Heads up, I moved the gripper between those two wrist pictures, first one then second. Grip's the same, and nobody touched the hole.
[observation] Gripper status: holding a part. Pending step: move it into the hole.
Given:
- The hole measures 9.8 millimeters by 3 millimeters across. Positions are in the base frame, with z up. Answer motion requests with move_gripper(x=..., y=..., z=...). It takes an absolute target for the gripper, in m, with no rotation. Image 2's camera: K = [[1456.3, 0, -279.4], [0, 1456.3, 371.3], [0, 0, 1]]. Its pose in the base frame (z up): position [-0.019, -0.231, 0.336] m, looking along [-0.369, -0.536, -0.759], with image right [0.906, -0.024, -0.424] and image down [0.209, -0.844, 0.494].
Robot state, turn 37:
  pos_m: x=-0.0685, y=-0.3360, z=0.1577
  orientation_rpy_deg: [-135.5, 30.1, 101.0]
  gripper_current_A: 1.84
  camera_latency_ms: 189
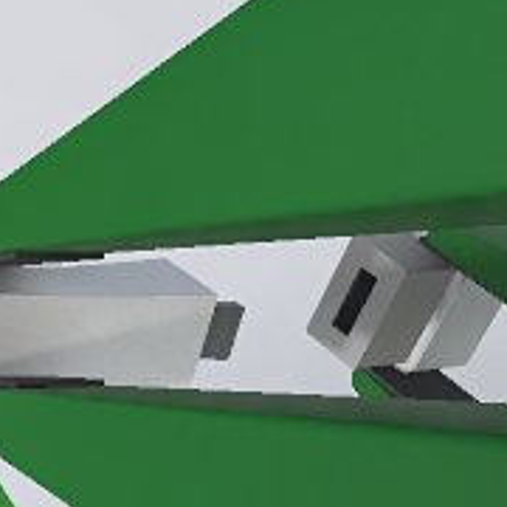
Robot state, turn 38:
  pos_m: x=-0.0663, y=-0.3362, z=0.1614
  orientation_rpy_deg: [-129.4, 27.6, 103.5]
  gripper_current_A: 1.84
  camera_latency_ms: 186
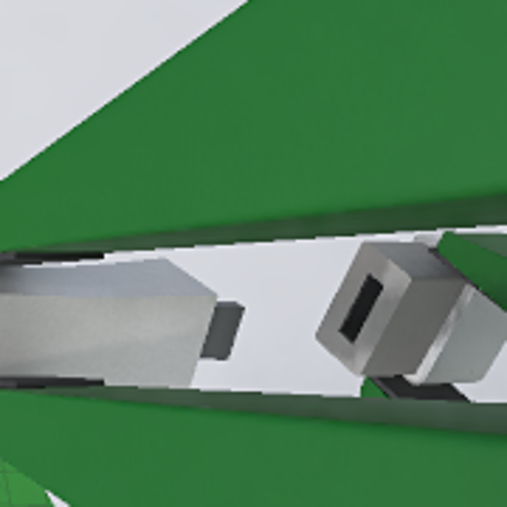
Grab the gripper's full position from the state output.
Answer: x=-0.0663, y=-0.3362, z=0.1614
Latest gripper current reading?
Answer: 1.84 A
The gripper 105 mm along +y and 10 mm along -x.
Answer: move_gripper(x=-0.0763, y=-0.2312, z=0.1614)
